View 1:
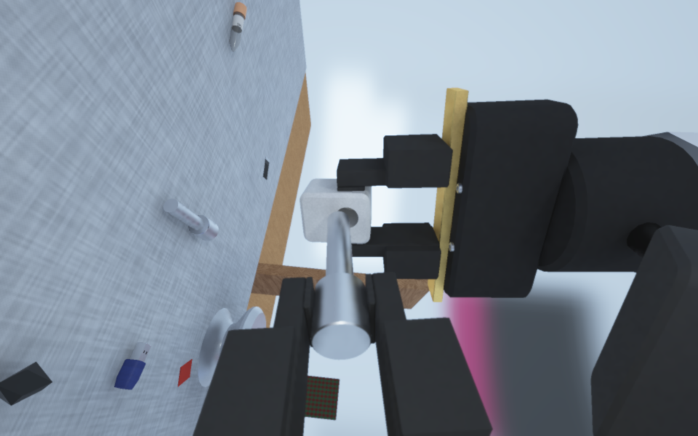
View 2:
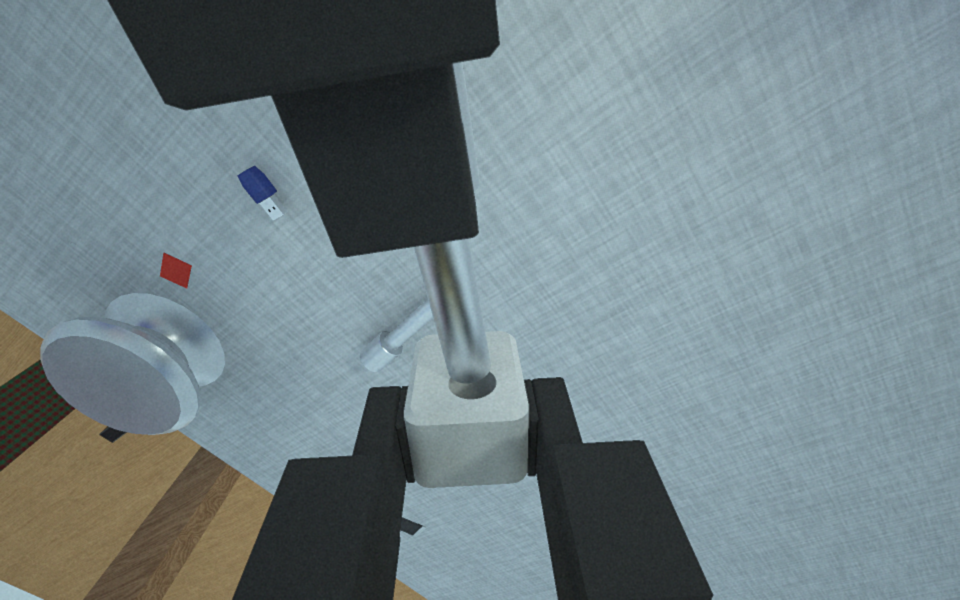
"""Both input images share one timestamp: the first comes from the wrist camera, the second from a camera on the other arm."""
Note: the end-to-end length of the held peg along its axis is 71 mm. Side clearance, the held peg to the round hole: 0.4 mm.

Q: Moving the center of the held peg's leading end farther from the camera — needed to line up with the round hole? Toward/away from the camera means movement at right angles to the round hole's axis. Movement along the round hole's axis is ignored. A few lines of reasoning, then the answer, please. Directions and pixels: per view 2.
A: View 2: tip at (469, 366), round hole at (472, 382)
View 1: tip at (338, 220), round hole at (346, 217)
Let g be the gap along the axis, d the offset away from view 2's camera, and s the offset to the right in view 2
s ≈ -0.5 mm
In view 2 it looks 4.2 mm out along the axis: 0.77 g + 0.64 d = 4.2
In view 1 it looks -3.9 mm across the axis (right is positive): -0.96 d - 0.29 s = -3.9
Solving: g = 2.0 mm, d = 4.2 mm
Final answer: No
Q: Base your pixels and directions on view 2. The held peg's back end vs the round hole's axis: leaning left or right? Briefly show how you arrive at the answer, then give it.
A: Tip at (469, 366)
30 mm back along its center line: (447, 272)
If it were straight, that would be at (462, 260)
The difference has a component of 14.8 px left
At about 4.49 px/mm, that's 14.8 / 4.49 = 3.3 mm
Its back end leans asin(3.3 / 30) = 6° that way, so its tip points right
Final answer: Left
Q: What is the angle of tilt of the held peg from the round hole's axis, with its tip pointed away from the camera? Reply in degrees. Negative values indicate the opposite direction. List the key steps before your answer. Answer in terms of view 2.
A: If it were straight, the held peg would be seen about 52° from end-on
It's seen about 44° from end-on
Its back end leans 52 - 44 = 8° closer to the camera, so its tip points farther from the camera
Final answer: 8
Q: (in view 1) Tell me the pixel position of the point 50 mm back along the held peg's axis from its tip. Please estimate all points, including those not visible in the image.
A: (340, 293)
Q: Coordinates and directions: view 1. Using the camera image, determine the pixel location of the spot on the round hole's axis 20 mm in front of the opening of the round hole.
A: (341, 237)
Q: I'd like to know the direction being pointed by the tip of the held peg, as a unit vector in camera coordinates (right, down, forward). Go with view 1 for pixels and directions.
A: [-0.03, -0.53, 0.85]
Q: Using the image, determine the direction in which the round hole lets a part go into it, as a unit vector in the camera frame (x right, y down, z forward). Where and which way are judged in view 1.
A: [0.12, -0.44, 0.89]
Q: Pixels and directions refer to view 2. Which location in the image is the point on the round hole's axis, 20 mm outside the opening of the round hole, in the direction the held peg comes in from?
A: (468, 315)
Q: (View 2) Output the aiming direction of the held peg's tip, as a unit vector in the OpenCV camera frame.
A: [0.15, 0.79, 0.59]
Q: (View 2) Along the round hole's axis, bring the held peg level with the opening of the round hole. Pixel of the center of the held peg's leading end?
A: (469, 372)
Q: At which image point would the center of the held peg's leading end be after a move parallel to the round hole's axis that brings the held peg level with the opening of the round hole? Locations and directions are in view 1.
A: (338, 218)
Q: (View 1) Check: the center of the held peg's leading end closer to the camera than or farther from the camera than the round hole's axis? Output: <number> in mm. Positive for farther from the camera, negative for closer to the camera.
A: 1.8
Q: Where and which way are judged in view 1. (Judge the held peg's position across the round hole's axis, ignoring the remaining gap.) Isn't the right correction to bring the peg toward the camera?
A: Yes
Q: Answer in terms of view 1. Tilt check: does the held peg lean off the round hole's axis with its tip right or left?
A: Left
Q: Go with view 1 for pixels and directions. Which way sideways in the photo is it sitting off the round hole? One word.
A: left
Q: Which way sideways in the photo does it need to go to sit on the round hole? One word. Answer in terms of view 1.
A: right
